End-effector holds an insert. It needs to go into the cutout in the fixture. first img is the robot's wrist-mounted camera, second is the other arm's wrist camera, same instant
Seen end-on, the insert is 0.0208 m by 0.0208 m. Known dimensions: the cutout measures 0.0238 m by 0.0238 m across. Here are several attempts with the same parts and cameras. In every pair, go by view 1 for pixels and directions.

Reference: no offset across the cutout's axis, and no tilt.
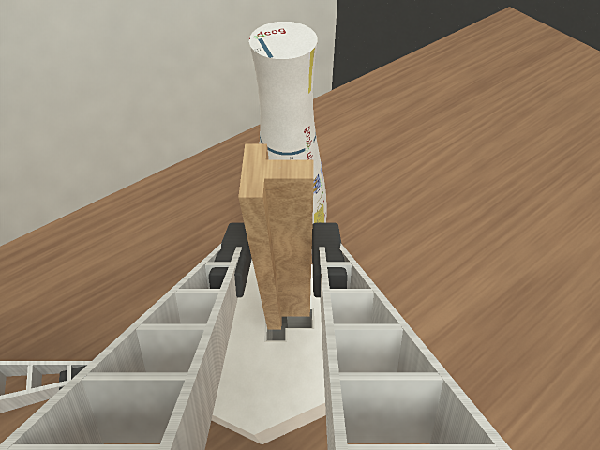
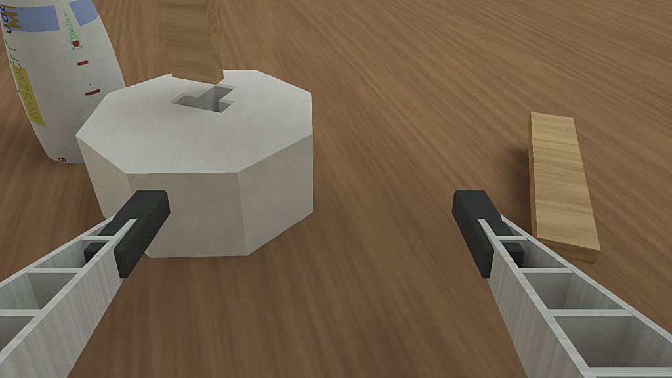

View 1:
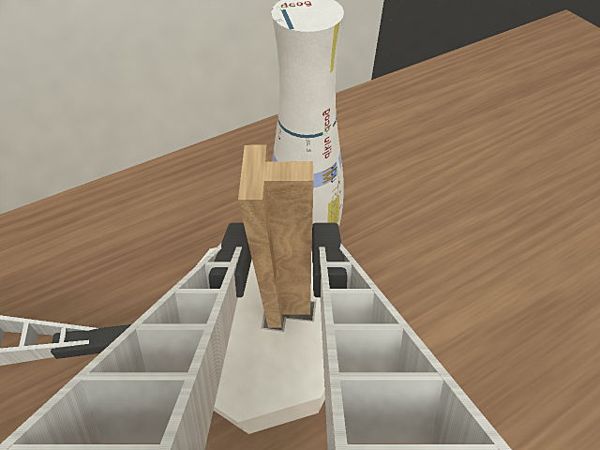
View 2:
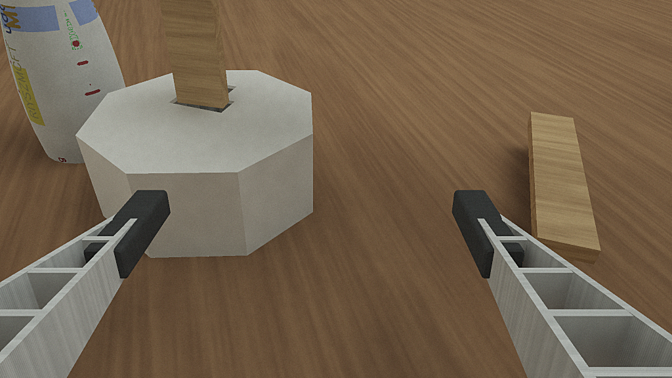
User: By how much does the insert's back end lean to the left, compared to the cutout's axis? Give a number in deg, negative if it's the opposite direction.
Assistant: 0
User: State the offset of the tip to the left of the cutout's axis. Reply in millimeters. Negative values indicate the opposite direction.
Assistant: 0
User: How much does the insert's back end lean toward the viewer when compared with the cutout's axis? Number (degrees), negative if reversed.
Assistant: 1
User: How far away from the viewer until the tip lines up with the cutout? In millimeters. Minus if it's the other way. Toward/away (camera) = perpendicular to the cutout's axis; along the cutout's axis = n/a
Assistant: 0
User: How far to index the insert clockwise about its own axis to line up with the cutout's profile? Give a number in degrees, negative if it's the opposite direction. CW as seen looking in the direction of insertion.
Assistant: 7
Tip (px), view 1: (289, 307)
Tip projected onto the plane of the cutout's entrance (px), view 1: (289, 307)

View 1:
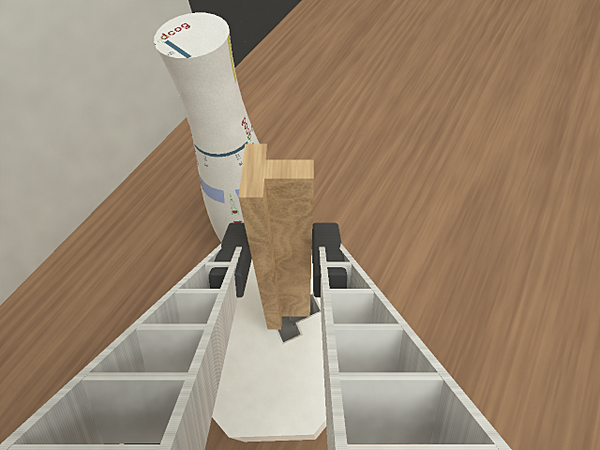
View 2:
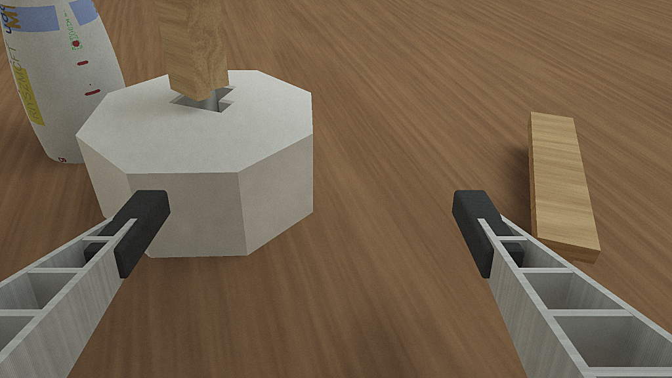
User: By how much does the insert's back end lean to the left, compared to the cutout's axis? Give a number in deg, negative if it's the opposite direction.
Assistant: -3
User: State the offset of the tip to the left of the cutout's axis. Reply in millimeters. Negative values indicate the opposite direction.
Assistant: 3
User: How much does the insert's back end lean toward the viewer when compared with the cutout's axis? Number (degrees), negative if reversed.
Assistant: -3
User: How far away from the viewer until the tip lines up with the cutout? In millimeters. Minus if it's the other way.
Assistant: 0
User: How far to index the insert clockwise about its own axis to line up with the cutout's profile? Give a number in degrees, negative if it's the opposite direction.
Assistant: -24
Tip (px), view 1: (289, 309)
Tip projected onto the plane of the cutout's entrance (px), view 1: (289, 312)

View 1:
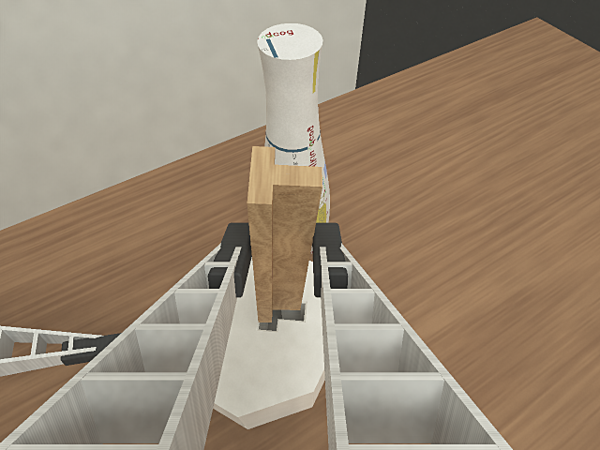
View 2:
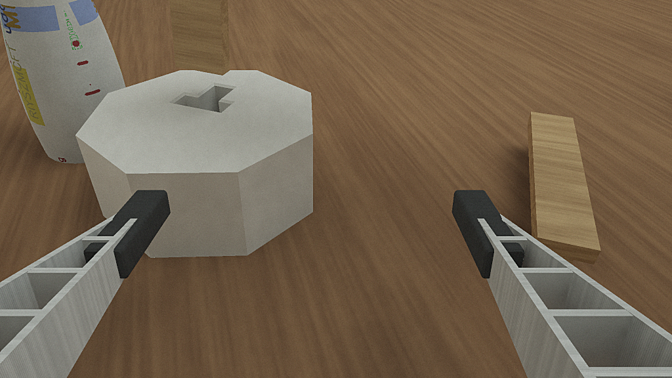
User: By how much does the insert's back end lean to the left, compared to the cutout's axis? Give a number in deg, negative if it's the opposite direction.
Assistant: -4
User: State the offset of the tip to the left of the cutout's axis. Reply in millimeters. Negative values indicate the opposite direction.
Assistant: 1
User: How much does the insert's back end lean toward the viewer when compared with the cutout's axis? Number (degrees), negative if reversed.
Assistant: 4
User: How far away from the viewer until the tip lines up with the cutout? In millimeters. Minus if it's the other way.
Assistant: 3
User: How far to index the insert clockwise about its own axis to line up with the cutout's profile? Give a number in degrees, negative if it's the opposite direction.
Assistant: 5
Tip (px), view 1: (279, 302)
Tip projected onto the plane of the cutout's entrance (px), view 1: (281, 314)

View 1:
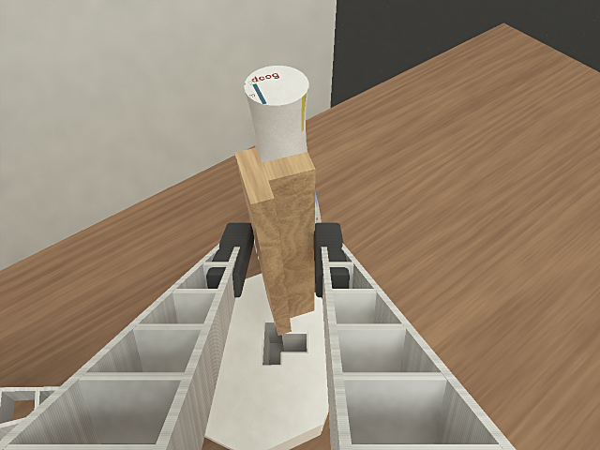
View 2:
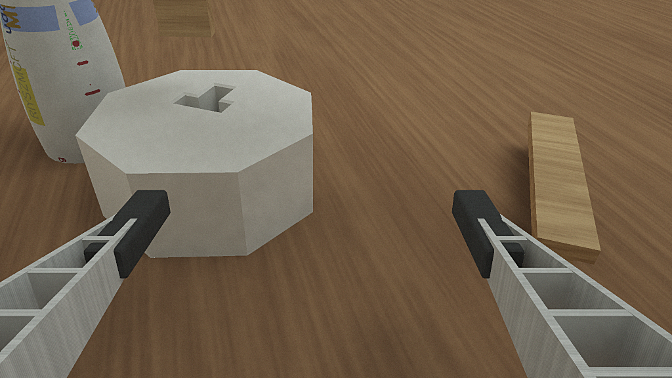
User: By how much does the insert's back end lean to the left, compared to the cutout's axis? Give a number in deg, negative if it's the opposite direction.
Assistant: 1
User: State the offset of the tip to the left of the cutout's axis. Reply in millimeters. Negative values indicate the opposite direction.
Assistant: -6
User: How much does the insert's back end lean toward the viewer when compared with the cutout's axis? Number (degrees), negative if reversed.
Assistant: 0
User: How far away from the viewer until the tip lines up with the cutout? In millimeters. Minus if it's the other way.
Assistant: -7
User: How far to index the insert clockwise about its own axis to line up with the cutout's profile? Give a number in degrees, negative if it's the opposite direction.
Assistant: 18
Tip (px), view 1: (292, 310)
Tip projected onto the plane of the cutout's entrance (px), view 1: (294, 329)

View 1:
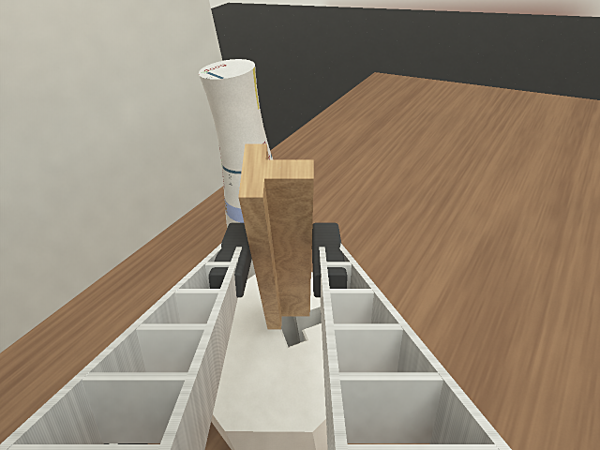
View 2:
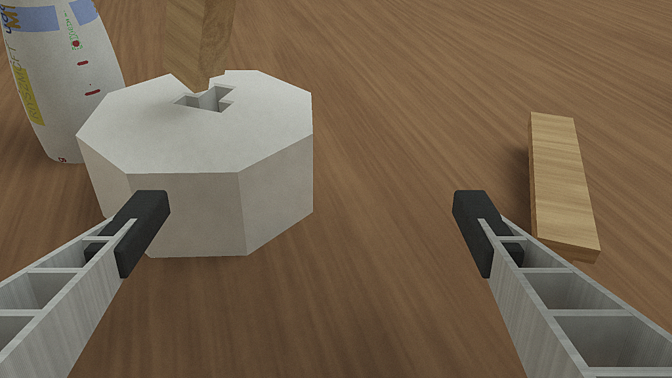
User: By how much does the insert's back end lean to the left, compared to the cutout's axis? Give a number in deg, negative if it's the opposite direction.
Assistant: -3
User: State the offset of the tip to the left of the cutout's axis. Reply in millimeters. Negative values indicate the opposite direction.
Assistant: 6
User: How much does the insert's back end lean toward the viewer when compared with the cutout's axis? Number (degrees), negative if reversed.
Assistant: 16
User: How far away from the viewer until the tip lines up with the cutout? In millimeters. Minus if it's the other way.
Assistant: 1
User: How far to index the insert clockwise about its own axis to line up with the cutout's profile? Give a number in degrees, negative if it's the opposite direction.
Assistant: -20
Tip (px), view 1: (289, 309)
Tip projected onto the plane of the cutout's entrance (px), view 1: (292, 323)
